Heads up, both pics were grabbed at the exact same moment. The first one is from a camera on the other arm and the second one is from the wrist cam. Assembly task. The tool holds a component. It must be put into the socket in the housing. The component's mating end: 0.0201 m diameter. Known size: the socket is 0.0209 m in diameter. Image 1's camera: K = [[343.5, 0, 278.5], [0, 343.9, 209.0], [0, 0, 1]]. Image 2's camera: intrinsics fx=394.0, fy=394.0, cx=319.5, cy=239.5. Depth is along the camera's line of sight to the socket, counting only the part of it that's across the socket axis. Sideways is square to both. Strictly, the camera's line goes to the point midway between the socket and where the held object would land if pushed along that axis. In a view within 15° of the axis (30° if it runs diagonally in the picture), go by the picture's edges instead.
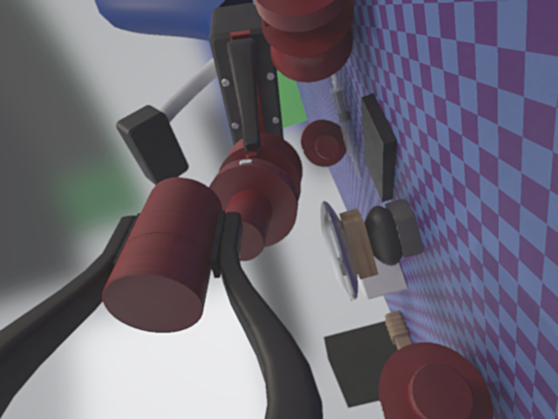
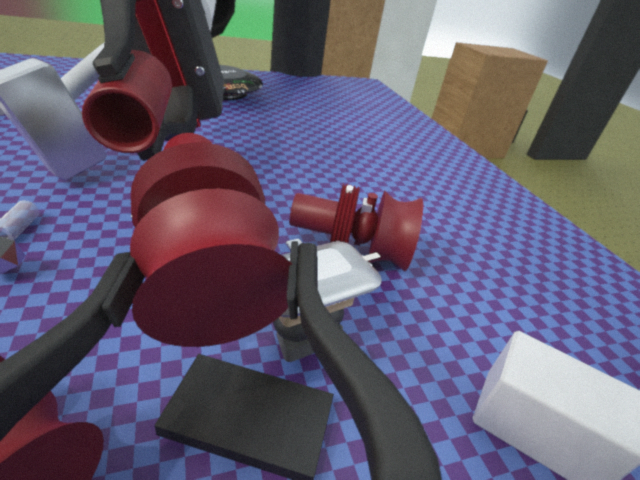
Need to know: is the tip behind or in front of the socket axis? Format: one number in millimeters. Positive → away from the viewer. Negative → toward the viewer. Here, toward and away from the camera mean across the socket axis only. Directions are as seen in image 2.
+2
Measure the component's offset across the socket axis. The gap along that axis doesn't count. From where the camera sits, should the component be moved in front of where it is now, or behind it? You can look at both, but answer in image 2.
in front
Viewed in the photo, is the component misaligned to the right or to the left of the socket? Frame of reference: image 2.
Right
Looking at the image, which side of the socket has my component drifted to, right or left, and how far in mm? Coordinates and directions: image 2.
Right, 25 mm
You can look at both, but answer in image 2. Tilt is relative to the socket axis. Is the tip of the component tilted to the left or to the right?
The tip is tilted to the left.
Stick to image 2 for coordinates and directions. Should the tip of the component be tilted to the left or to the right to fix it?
The tip should be tilted to the right.
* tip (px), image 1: (239, 241)
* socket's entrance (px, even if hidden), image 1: (186, 207)
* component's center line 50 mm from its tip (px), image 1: (258, 187)
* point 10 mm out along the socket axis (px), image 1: (191, 190)
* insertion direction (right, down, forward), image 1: [0.01, 0.62, -0.78]
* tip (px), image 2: (189, 154)
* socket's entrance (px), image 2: (121, 122)
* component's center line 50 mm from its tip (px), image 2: (209, 245)
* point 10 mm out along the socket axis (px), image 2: (114, 135)
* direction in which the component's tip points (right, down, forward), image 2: [-0.33, -0.70, 0.64]
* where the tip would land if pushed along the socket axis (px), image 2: (190, 152)
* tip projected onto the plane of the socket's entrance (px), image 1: (238, 245)
